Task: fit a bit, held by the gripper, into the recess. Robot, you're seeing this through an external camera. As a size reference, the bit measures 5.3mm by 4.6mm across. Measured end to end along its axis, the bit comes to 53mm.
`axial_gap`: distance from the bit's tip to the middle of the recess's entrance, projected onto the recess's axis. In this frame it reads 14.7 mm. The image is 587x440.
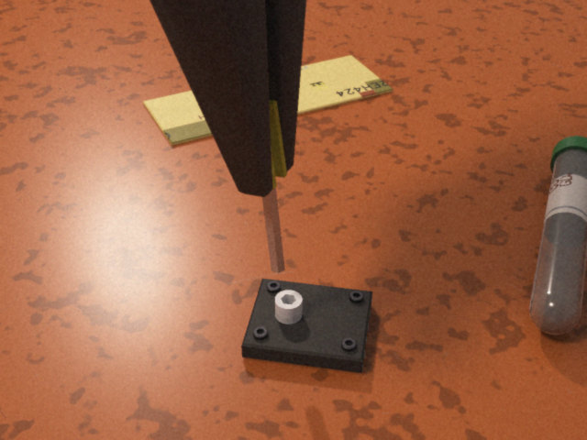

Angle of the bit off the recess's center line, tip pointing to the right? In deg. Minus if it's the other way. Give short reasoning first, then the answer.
Tip at [278, 268]
30 mm back along its center line: [269, 196]
If it were straight, that would be at [276, 196]
The difference has a component of 7.5 px to the left
At about 3.22 px/mm, that's 7.5 / 3.22 = 2.3 mm
Its top leans asin(2.3 / 30) = 4° that way, so its tip points to the right
Final answer: 4
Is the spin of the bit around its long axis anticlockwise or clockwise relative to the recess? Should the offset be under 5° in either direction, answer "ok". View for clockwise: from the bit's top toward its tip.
clockwise
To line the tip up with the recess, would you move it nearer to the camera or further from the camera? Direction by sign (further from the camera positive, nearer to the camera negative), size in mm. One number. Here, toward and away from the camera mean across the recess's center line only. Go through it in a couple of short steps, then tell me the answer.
Tip at [278, 268], recess at [288, 299]
Gap along the axis ≈ 14.7 mm
Pushed straight in, it lands at [278, 300]
Its miss has a component of 1.0 px nearer to the camera
Scale that way ≈ 2.01 px/mm
Offset = 1.0 / 2.01 = 0.5 mm
Final answer: 0.5
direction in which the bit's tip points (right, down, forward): [0.08, 0.79, 0.60]
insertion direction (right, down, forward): [0.00, 0.79, 0.61]
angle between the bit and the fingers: 4°
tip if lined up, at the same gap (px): [288, 267]
